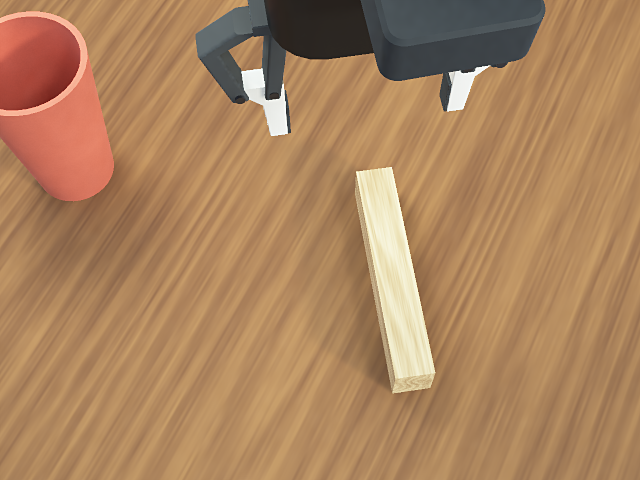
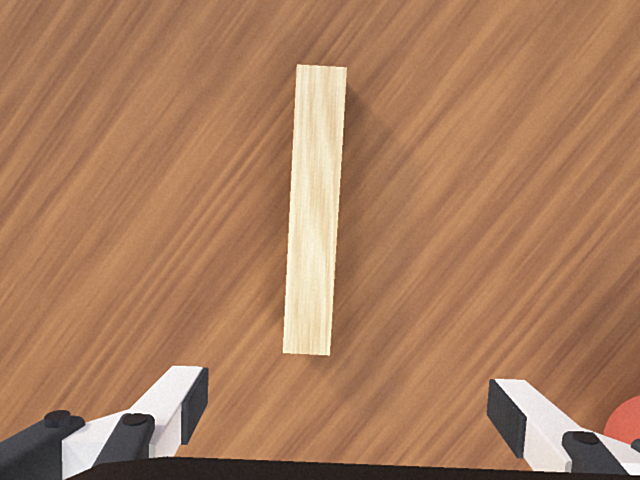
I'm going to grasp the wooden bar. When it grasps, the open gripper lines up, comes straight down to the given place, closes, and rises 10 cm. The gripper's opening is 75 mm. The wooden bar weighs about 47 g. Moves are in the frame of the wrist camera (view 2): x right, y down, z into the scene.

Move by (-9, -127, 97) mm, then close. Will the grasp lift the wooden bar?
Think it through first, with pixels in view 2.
Open fingertips: (236, 49) and (399, 56)
Their height above the table: 13 mm
Way in: clear.
Between the pads: nothing. They close 4 mm to the side of it.
Answer: No

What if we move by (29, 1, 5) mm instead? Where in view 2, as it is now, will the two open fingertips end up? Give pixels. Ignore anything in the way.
(318, 384) and (588, 395)

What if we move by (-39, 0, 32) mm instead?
(111, 357) and (337, 367)

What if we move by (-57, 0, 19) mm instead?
(35, 367) and (281, 377)

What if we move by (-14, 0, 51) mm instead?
(202, 345) and (405, 353)
